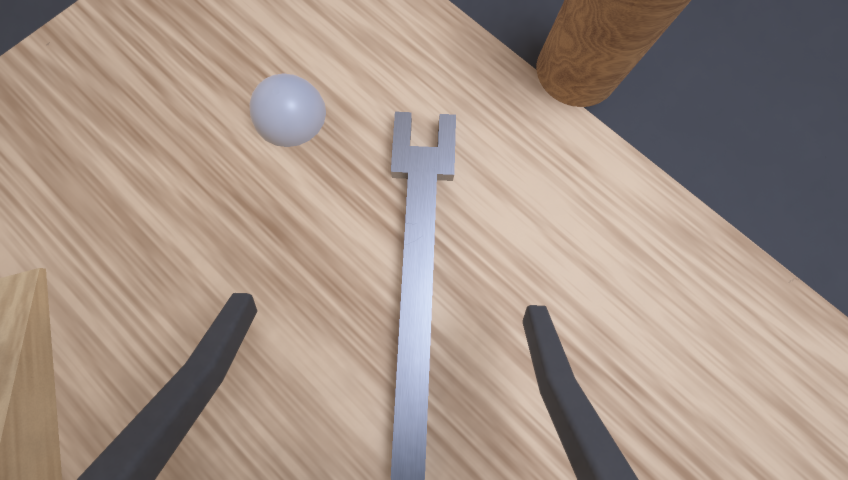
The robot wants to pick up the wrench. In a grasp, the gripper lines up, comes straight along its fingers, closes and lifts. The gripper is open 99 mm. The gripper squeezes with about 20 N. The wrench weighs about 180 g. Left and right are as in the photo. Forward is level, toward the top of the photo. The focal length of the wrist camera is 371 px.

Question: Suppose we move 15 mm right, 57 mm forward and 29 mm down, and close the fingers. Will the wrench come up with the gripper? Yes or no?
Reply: Yes

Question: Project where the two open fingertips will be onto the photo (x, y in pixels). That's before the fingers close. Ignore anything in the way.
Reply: (325, 185) and (532, 194)

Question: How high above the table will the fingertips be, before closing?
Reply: 11 mm

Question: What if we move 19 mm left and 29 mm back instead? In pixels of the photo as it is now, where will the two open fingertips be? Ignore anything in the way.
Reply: (190, 387) and (474, 398)

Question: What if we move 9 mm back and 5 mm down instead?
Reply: (258, 329) and (522, 339)

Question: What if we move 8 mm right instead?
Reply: (276, 303) and (544, 314)

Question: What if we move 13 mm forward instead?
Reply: (258, 268) and (522, 279)

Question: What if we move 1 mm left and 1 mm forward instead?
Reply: (251, 299) and (520, 310)
